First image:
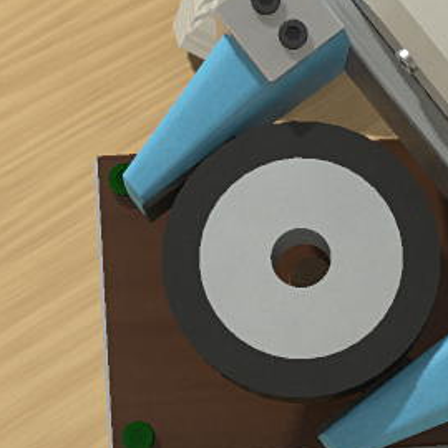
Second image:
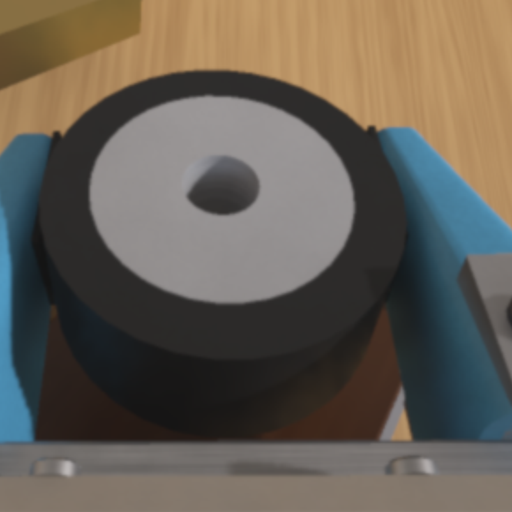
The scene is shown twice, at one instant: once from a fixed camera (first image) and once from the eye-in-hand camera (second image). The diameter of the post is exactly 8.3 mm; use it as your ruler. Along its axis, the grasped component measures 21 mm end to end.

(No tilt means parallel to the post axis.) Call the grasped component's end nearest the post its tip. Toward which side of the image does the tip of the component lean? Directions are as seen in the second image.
Left
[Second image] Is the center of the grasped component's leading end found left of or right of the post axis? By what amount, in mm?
1.4 mm right
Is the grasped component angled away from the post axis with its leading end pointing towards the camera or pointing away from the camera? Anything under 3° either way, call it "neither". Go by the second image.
neither
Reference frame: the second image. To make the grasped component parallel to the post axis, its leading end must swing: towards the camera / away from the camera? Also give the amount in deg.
2° away
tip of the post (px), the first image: (311, 278)
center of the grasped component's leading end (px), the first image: (304, 272)
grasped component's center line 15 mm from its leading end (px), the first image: (302, 262)
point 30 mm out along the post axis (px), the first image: (315, 261)
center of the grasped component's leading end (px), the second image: (214, 271)
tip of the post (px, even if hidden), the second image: (205, 294)
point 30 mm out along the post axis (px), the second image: (204, 175)
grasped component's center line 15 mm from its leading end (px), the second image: (218, 211)
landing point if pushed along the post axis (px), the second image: (214, 289)
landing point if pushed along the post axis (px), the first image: (303, 274)
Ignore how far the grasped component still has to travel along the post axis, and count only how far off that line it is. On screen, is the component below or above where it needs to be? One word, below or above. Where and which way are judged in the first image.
above
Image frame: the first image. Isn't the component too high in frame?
Yes
